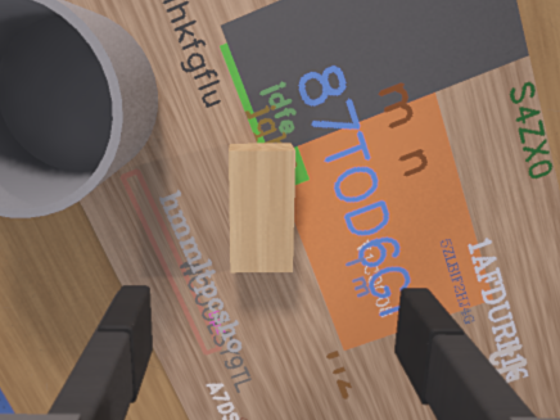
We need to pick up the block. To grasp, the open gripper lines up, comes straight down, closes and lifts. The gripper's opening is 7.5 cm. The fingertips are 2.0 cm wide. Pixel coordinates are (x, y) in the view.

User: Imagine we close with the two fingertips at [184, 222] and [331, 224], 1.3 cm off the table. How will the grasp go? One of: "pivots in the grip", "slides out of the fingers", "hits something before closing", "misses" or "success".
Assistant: success
